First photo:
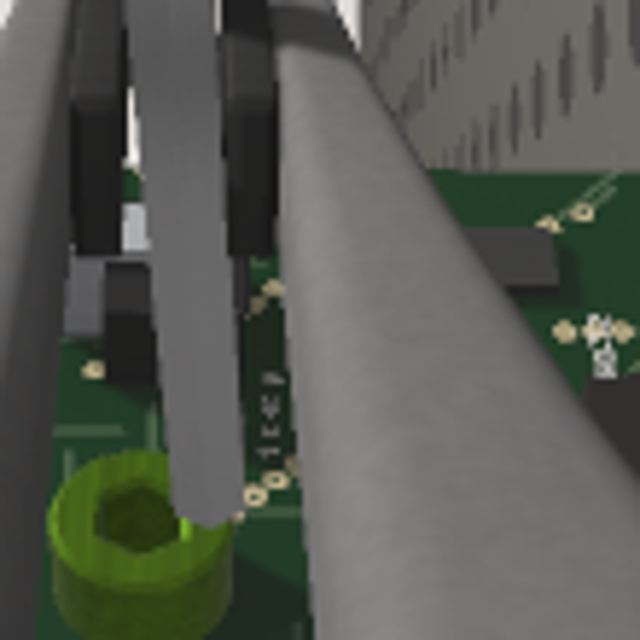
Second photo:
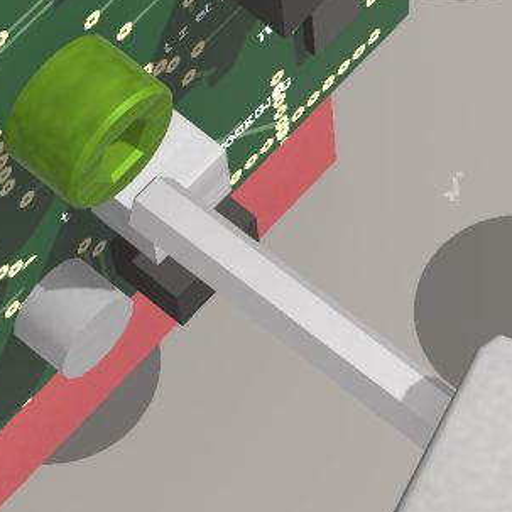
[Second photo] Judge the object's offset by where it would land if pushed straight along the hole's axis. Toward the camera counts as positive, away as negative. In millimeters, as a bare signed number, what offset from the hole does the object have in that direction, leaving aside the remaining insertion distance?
-3
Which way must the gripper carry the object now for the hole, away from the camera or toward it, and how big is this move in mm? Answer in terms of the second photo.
Toward the camera, 3 mm.
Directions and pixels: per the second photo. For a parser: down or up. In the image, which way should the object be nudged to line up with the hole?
up
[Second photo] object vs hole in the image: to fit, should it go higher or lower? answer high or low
high
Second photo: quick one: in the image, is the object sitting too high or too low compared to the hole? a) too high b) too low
b
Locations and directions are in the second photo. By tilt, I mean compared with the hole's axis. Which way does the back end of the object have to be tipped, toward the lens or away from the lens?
Away from the lens
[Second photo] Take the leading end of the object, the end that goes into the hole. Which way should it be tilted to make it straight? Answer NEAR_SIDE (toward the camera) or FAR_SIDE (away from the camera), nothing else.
NEAR_SIDE
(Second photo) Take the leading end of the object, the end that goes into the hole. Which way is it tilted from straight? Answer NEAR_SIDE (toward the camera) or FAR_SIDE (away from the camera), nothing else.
FAR_SIDE
